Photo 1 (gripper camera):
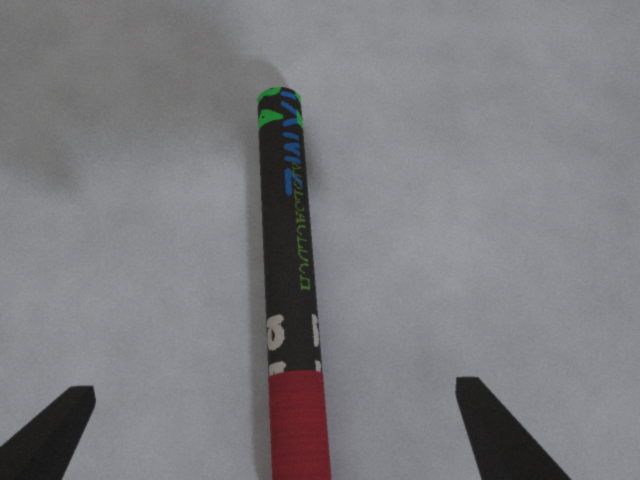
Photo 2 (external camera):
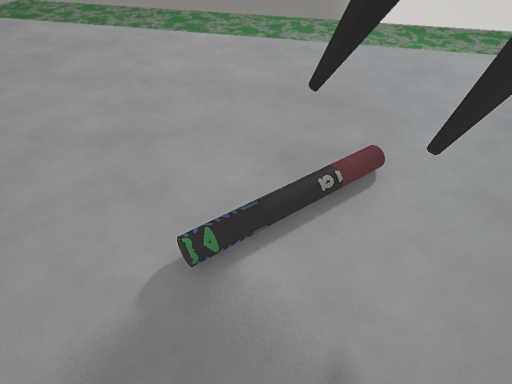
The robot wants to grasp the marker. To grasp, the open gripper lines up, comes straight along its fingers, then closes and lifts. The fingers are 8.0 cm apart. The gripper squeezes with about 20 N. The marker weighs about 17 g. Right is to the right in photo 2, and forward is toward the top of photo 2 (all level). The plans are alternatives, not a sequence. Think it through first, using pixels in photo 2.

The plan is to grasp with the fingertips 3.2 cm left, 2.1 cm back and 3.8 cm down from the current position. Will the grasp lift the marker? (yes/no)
Open fingertips: (261, 159) and (351, 238)
Their height above the table: 1.0 cm
Way in: clear.
The fingers overlap it by 1.1 cm from their tips.
Width at the pads: 1.5 cm
Once gripped, the pads press on it about 5° from head-on.
Weight: about 17 g
Center of mass: (296, 195)
The pads can hold that.
Answer: yes

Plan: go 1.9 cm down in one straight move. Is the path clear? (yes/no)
Path of the gripper's tip: (362, 115) to (355, 145)
Height above the table: 4.8 cm to 2.9 cm
Nothing is in the way.
Answer: yes

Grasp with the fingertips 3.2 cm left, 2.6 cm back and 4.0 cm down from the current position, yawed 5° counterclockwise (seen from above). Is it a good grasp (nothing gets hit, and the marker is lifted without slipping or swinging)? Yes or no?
Open fingertips: (257, 168) and (359, 246)
Their height above the table: 0.8 cm
Way in: clear.
The fingers overlap it by 1.4 cm from their tips.
Width at the pads: 1.5 cm
Once gripped, the pads press on it head-on.
Weight: about 17 g
Center of mass: (296, 195)
The pads can hold that.
Answer: Yes
